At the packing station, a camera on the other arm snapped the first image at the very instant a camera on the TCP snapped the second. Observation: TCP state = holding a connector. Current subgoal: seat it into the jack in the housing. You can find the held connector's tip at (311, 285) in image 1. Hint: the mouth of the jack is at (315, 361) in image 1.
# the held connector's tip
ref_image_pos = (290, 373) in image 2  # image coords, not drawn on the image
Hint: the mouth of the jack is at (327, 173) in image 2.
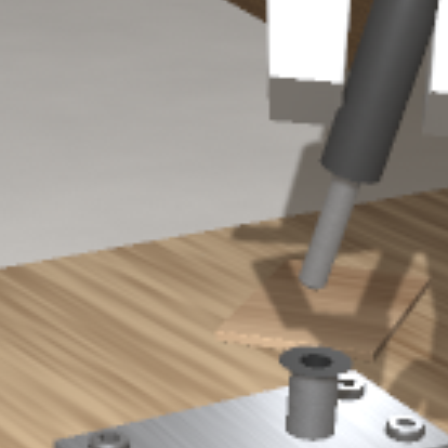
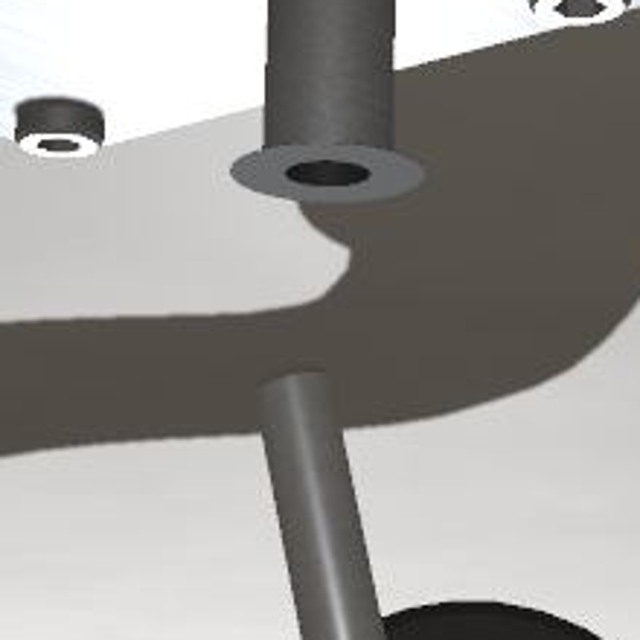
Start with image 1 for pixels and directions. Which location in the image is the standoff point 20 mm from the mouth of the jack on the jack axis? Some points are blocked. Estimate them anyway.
(327, 230)
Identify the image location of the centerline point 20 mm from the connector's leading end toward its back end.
(354, 156)
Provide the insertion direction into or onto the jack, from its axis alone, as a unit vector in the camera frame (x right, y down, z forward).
[-0.11, 0.92, 0.38]
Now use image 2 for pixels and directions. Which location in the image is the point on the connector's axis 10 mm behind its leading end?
(330, 572)
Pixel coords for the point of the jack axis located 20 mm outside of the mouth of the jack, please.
(318, 560)
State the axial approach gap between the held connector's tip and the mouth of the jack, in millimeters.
11.0
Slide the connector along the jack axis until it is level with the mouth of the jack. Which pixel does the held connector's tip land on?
(296, 164)
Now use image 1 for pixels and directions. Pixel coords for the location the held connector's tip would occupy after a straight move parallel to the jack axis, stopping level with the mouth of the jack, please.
(304, 356)
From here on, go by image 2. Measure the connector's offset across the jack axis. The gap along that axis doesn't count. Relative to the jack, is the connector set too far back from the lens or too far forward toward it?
Too far forward toward the lens, 1.3 mm.
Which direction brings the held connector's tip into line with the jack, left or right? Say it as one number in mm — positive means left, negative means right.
-1.7
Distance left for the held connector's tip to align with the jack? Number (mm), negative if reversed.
-1.7
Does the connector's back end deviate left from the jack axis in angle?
No
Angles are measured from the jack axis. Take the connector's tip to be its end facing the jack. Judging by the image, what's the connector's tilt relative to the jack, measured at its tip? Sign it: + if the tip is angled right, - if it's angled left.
-13°
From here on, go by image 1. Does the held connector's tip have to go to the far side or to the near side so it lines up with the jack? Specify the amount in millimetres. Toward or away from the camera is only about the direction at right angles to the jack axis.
1.4 mm to the near side
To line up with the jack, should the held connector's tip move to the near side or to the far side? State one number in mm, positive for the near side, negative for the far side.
1.4
